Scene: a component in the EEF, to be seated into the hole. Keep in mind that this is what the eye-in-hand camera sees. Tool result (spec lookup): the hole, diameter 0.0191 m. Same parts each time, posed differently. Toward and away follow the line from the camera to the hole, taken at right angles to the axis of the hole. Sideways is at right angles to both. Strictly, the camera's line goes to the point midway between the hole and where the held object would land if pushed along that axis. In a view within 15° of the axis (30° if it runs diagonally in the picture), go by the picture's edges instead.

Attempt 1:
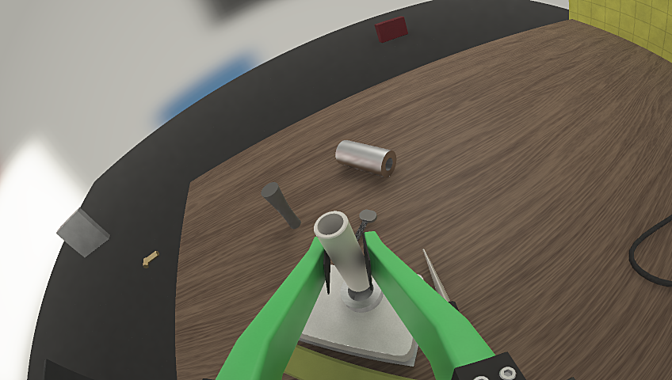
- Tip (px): (359, 279)
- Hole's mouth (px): (360, 289)

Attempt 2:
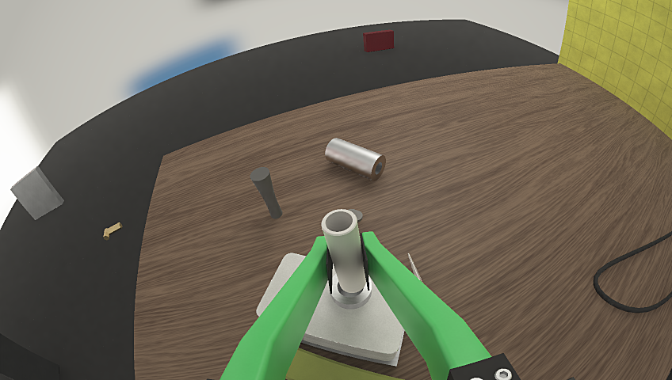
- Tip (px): (352, 281)
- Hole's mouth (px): (350, 285)

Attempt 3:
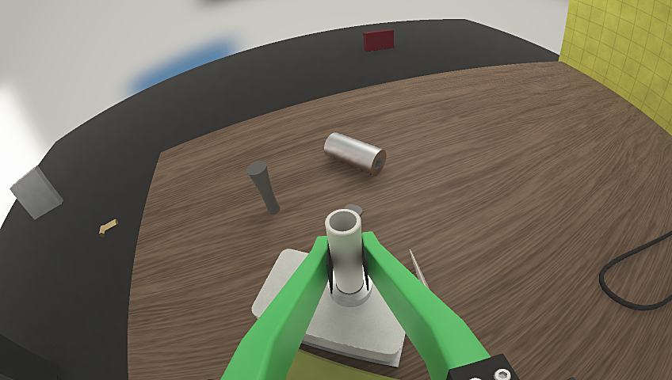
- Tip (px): (349, 281)
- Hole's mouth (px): (349, 282)

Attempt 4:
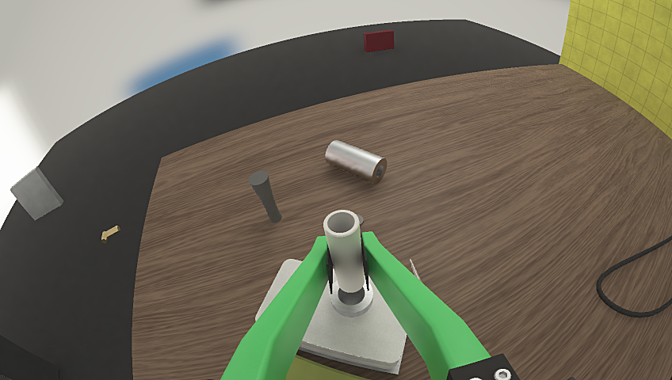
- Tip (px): (351, 280)
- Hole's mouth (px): (351, 293)

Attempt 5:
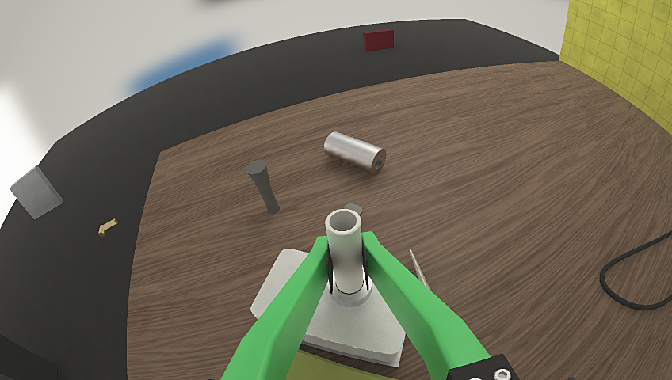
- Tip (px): (349, 281)
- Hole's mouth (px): (349, 282)

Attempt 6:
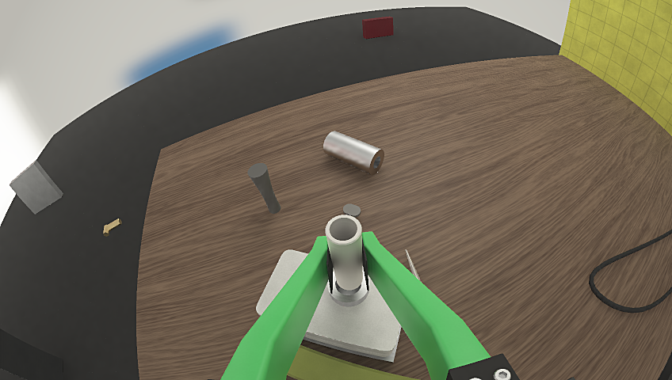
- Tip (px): (349, 278)
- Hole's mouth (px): (348, 283)

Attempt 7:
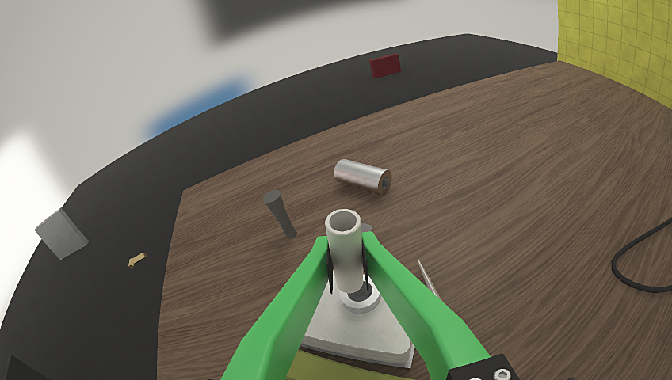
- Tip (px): (349, 281)
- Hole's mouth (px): (359, 290)

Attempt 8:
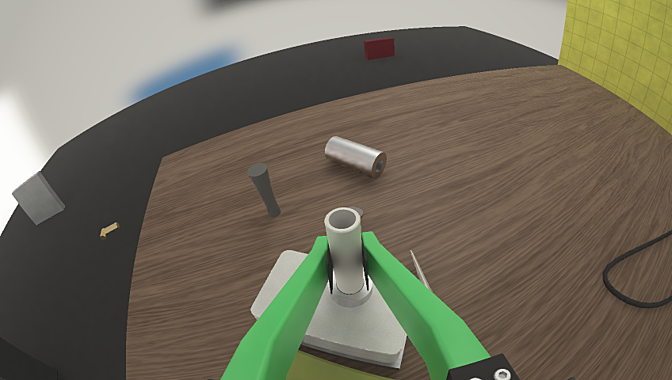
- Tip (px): (350, 282)
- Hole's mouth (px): (350, 282)
